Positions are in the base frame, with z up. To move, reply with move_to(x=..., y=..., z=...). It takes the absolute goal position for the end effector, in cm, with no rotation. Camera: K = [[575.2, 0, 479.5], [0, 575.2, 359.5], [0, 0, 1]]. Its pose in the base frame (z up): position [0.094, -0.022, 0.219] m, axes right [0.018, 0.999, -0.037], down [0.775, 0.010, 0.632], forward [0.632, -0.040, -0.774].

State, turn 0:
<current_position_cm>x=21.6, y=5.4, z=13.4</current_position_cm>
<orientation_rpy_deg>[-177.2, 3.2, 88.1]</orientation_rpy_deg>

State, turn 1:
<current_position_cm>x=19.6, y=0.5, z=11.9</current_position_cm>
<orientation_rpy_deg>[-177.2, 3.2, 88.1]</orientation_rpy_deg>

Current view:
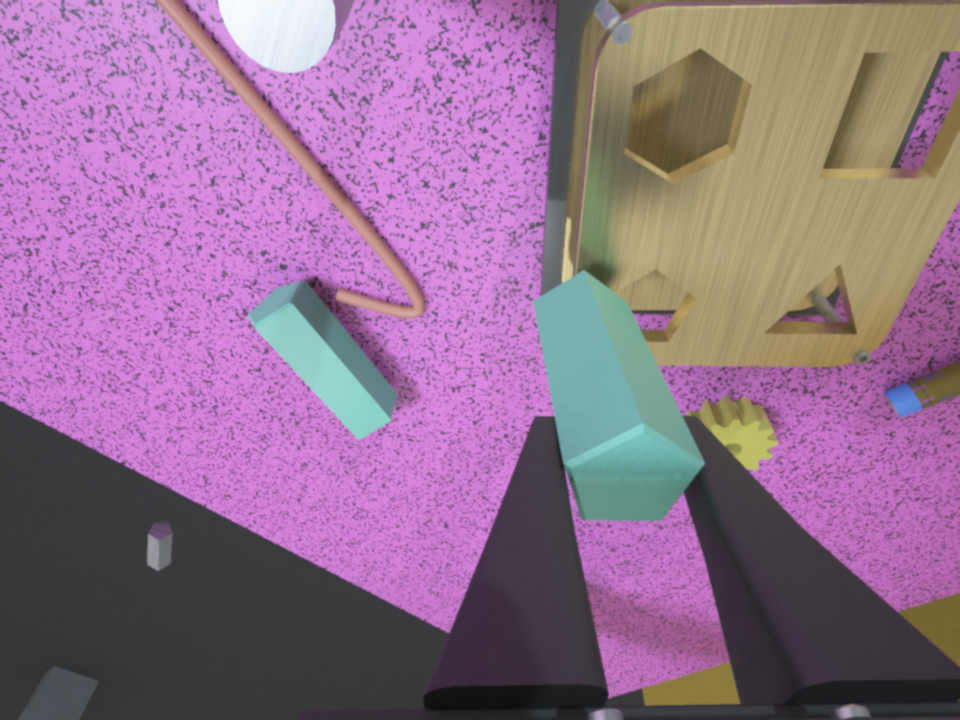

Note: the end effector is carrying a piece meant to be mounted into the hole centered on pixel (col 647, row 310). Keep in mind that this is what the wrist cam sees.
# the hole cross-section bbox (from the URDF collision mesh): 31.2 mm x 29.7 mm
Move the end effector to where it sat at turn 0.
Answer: move_to(x=21.6, y=5.4, z=13.4)
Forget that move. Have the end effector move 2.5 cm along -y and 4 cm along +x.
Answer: move_to(x=23.6, y=-2.0, z=11.9)
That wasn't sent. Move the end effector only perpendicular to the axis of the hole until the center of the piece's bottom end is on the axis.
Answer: move_to(x=20.1, y=3.0, z=11.9)
